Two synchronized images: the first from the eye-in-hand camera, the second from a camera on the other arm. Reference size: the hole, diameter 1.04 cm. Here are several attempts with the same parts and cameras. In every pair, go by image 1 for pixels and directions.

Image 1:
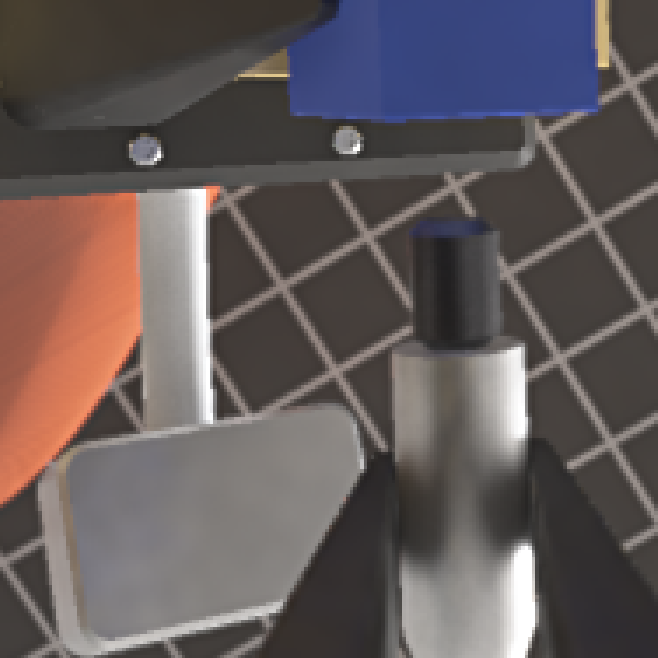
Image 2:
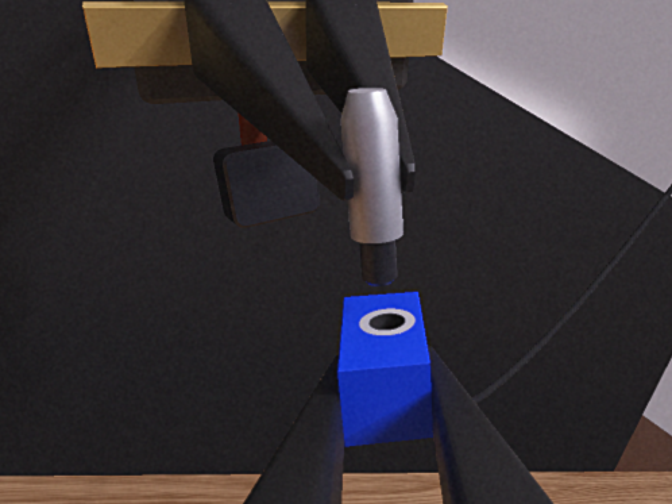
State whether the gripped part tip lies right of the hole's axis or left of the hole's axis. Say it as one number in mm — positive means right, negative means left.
-0.4

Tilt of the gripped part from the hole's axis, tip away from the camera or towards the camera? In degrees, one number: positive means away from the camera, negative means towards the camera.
0
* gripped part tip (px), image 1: x=452, y=218
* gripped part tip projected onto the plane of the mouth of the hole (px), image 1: x=448, y=113

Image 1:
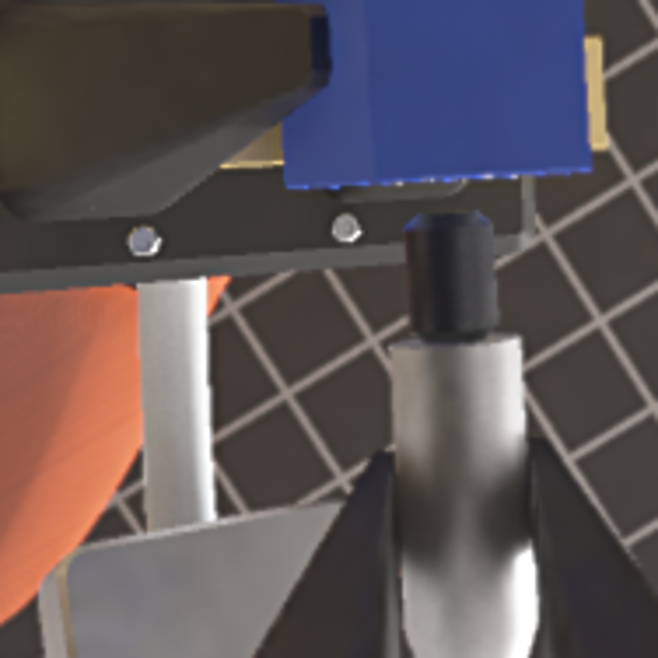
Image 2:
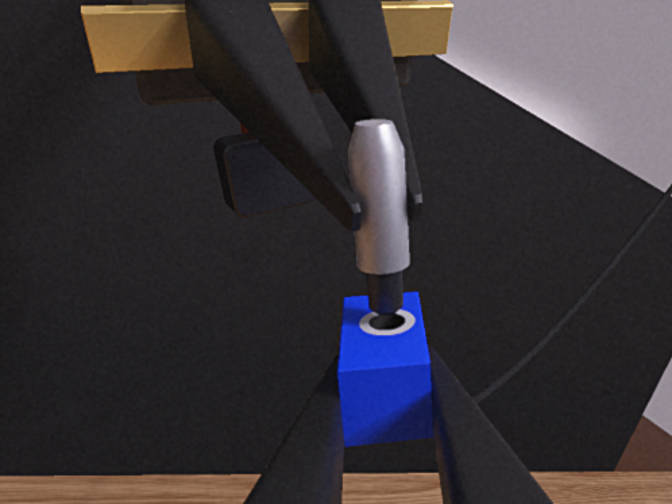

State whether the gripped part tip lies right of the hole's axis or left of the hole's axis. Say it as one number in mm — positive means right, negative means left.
0.0

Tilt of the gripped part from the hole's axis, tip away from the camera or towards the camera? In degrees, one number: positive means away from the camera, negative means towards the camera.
0
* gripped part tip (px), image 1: x=447, y=213
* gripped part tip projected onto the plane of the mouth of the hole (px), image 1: x=445, y=179

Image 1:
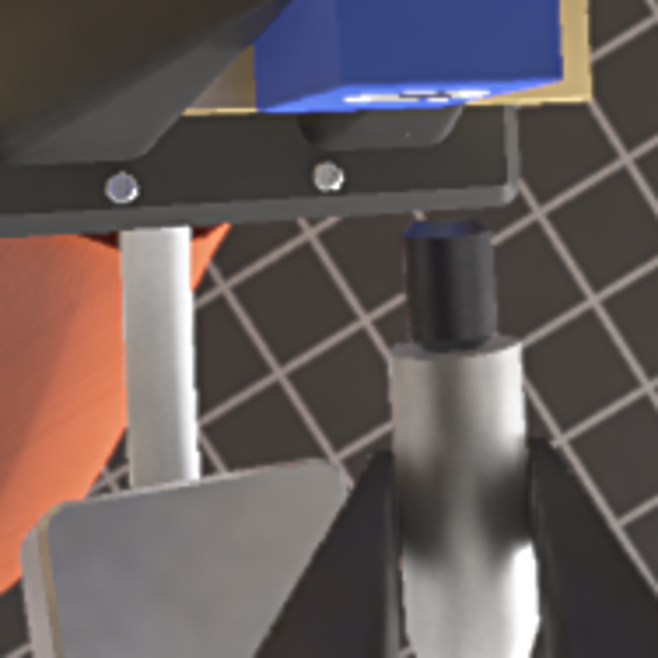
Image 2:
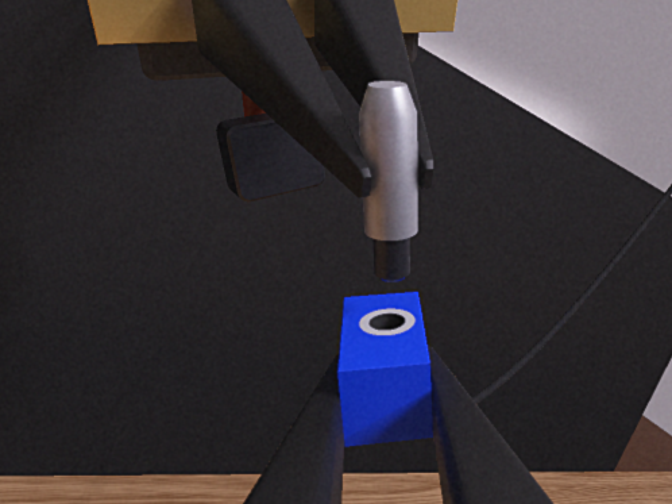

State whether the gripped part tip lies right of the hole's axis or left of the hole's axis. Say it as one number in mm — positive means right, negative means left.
2.3

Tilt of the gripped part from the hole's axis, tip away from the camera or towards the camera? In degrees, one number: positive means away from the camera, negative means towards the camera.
-4
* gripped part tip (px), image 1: x=445, y=219
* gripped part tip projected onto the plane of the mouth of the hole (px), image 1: x=438, y=95
